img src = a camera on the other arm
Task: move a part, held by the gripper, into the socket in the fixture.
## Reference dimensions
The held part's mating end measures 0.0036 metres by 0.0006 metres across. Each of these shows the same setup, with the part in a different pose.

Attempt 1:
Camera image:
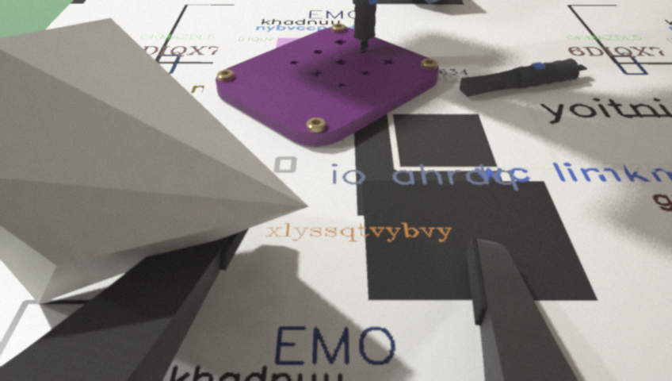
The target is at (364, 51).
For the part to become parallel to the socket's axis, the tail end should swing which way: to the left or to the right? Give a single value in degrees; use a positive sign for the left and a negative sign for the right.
0
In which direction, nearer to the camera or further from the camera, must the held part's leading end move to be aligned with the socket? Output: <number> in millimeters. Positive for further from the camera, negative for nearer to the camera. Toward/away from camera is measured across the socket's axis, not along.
0
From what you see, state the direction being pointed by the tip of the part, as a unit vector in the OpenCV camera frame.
[0.00, 0.78, 0.63]
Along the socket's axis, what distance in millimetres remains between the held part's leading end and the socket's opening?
1 mm

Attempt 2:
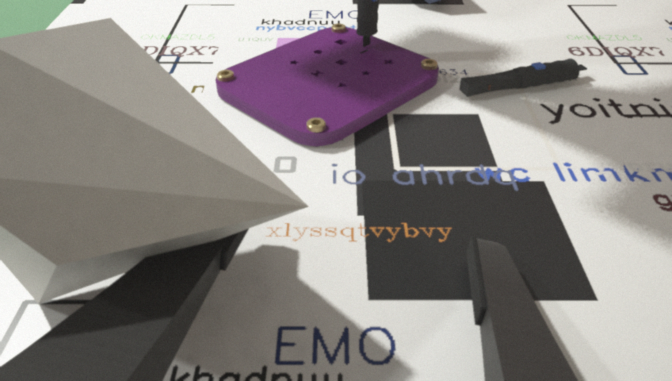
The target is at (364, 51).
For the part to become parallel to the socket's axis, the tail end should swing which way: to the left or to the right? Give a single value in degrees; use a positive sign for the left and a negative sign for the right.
0
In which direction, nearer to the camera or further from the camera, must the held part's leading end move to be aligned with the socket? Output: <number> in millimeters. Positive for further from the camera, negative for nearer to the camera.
-4
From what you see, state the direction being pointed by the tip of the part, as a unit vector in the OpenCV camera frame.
[0.00, 0.78, 0.63]
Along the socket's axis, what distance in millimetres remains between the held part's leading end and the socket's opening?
1 mm

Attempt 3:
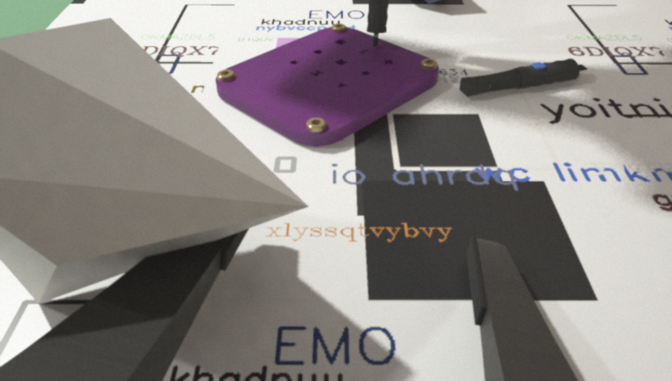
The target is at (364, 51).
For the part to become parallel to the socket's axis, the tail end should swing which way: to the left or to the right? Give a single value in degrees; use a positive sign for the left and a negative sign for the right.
2
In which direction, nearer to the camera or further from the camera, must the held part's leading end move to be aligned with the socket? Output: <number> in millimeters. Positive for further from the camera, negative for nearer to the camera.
-4
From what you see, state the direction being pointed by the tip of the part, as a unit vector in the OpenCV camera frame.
[-0.05, 0.90, 0.43]
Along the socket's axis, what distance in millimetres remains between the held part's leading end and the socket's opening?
1 mm

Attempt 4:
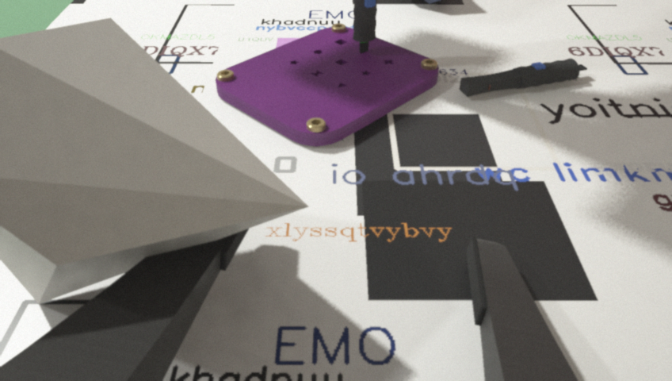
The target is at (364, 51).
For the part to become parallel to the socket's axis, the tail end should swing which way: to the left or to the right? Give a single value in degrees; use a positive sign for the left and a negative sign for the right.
0
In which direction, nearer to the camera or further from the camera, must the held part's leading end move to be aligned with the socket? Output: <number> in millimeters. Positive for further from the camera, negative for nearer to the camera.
0
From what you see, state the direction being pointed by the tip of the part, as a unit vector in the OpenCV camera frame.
[0.00, 0.77, 0.63]
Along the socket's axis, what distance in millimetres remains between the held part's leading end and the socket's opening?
0 mm

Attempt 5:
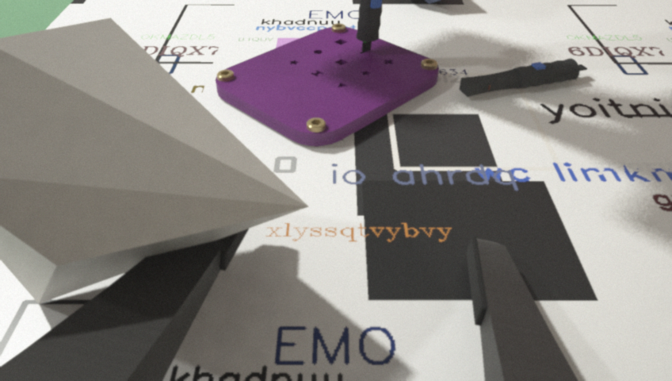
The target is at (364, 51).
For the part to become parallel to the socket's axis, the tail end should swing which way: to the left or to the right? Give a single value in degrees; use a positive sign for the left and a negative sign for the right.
4
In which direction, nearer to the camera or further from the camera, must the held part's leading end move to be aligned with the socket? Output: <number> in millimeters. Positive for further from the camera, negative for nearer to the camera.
-1
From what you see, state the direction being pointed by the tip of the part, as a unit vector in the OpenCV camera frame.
[-0.06, 0.74, 0.66]
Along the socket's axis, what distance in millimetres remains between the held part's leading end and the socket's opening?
0 mm

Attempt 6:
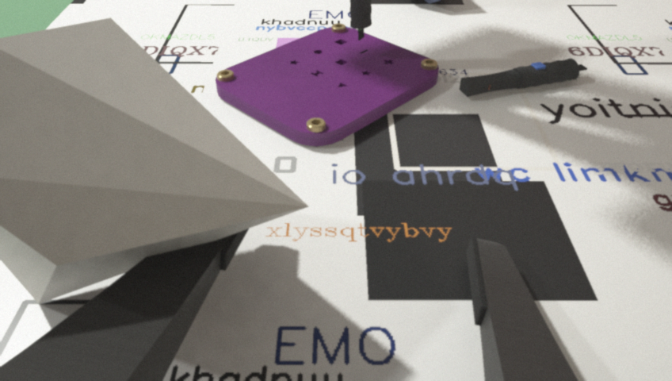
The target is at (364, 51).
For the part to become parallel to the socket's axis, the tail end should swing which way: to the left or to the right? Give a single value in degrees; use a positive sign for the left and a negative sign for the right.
-2
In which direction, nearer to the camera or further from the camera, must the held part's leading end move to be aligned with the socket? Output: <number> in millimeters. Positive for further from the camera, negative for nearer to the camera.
4
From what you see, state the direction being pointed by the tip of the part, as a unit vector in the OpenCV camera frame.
[0.04, 0.78, 0.62]
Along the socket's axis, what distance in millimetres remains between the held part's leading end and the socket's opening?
7 mm

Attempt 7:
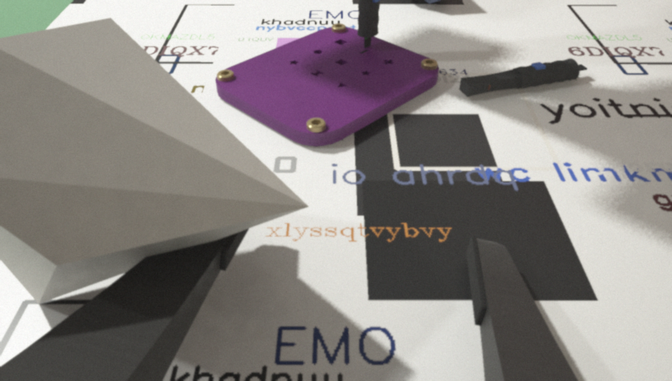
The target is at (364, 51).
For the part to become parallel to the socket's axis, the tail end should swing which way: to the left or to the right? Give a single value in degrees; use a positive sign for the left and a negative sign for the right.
0
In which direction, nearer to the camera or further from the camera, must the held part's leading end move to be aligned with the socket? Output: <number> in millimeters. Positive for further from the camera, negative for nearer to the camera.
-4
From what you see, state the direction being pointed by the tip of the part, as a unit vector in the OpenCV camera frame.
[0.00, 0.78, 0.63]
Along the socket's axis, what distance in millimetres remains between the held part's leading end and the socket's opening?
0 mm

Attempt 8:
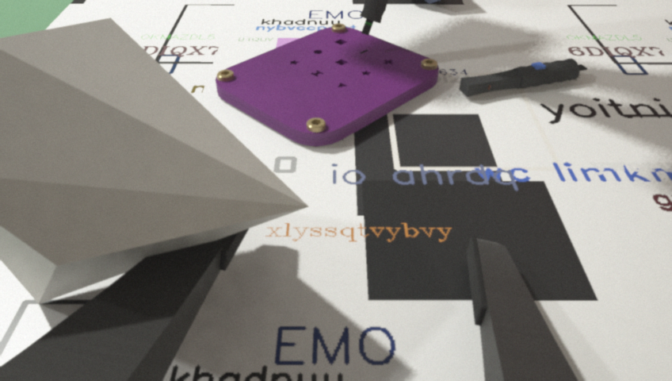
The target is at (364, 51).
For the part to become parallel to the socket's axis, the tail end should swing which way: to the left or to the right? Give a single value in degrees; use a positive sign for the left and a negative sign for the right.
19
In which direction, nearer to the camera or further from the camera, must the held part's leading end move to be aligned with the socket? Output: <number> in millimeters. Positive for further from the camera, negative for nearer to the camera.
0
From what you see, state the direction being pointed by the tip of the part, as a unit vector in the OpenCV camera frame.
[-0.34, 0.88, 0.32]
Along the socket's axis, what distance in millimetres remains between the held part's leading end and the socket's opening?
7 mm
